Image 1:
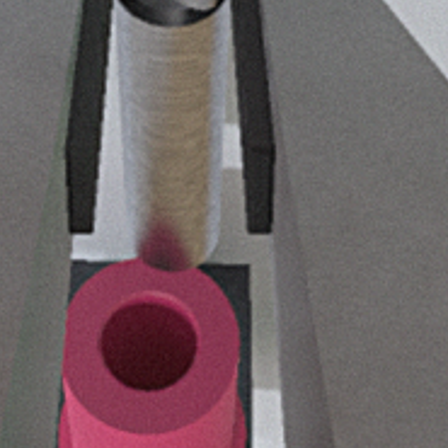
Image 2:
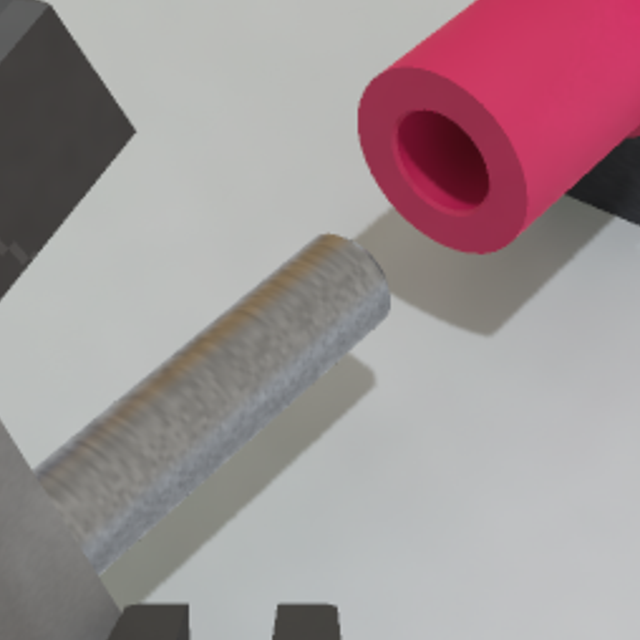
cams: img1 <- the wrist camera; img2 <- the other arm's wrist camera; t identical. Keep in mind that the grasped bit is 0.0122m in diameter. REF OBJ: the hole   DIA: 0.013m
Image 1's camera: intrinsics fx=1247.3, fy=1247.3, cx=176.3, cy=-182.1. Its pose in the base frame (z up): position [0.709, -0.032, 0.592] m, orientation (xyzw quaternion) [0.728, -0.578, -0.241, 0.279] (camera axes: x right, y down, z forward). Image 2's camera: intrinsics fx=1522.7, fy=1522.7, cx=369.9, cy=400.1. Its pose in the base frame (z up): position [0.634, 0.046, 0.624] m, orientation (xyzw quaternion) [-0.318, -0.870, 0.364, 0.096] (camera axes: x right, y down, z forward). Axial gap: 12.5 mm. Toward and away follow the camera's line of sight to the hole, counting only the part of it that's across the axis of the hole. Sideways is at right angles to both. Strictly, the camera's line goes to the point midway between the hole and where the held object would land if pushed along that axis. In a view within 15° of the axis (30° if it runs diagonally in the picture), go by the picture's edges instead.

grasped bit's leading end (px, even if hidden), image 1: (172, 232)
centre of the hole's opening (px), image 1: (149, 340)
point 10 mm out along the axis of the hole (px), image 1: (148, 306)
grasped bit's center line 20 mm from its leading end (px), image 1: (172, 150)
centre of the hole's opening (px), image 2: (439, 163)
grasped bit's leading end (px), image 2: (355, 273)
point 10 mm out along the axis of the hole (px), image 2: (384, 209)
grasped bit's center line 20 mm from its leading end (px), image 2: (237, 375)
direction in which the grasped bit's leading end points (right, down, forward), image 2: [0.63, -0.59, 0.51]
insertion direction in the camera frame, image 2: [0.63, -0.59, 0.51]
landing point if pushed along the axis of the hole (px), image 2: (422, 216)
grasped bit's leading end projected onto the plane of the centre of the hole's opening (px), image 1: (173, 277)
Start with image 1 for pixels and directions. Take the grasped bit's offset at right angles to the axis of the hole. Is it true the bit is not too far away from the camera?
No
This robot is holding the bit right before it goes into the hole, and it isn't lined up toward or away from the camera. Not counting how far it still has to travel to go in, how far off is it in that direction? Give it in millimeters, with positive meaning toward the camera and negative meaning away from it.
-8.8 mm
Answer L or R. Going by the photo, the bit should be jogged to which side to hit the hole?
L
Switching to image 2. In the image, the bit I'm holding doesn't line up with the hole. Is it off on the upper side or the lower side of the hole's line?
lower
